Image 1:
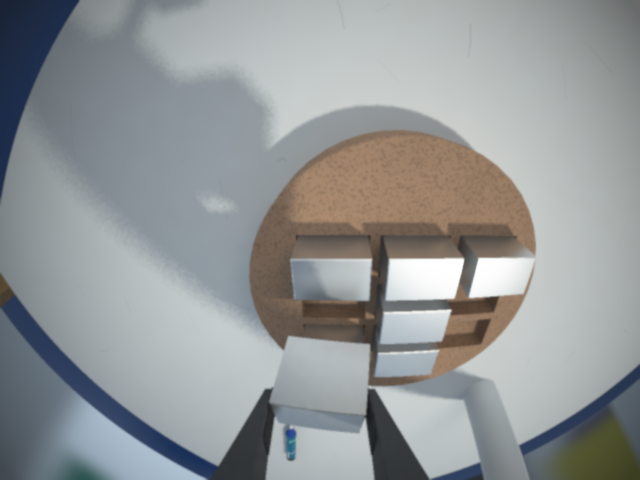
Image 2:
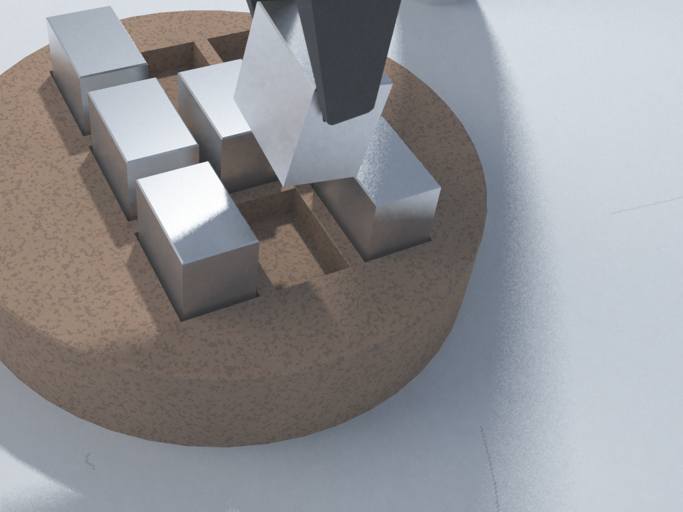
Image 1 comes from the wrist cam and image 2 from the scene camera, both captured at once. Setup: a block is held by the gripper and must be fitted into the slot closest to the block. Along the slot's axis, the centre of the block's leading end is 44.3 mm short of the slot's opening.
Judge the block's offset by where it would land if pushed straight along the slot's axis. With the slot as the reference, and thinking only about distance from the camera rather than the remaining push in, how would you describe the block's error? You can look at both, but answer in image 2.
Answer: Closer to the camera than the target

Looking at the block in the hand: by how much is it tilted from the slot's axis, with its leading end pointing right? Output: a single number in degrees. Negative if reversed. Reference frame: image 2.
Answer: -9

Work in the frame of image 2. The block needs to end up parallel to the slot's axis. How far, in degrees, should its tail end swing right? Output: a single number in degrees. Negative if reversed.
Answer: -9

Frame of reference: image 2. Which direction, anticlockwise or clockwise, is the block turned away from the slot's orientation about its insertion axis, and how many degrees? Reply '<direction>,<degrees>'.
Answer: clockwise,2

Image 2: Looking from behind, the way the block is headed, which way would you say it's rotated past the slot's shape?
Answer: Clockwise.

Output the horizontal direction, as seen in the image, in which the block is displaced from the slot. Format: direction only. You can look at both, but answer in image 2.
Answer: left
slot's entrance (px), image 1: (333, 302)
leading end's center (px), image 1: (328, 354)
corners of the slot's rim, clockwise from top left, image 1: (299, 284), (367, 284), (365, 318), (302, 317)
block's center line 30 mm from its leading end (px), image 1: (319, 408)
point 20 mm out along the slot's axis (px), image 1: (332, 323)
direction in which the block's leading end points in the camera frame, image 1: [0.15, -0.55, 0.82]
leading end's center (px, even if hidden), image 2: (293, 138)
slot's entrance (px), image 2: (286, 236)
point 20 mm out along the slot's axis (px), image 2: (290, 193)
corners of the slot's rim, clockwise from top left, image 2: (225, 207), (295, 188), (349, 267), (276, 291)
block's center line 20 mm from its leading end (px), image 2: (309, 86)
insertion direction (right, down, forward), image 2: [-0.11, 0.68, 0.73]
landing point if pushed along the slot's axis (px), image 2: (283, 239)
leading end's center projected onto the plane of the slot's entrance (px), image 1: (332, 300)
